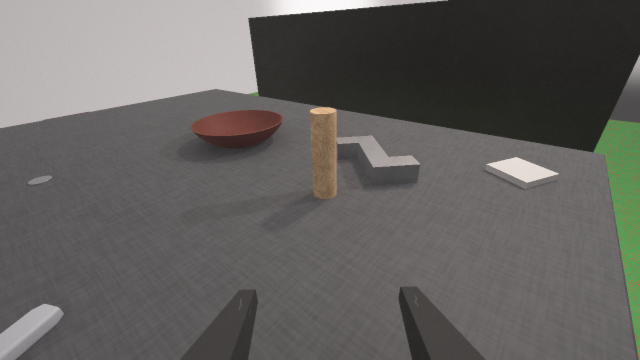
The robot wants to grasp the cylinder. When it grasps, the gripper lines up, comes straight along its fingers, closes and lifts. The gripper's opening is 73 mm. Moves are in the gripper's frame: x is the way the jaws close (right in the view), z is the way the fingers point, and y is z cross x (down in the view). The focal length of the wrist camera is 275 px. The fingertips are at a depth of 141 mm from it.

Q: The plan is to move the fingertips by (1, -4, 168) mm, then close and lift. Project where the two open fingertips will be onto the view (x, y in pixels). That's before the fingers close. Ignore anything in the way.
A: (290, 156) and (360, 154)

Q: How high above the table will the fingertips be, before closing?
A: 52 mm

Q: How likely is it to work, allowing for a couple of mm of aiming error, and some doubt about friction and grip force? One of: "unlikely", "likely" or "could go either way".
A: unlikely
